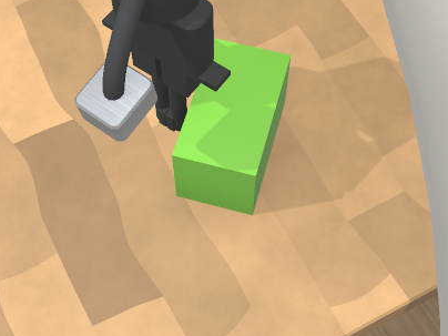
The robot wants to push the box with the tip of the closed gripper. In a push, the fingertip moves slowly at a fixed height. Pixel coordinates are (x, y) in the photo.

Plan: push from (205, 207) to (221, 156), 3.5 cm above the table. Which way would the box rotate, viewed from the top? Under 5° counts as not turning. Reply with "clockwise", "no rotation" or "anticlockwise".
no rotation
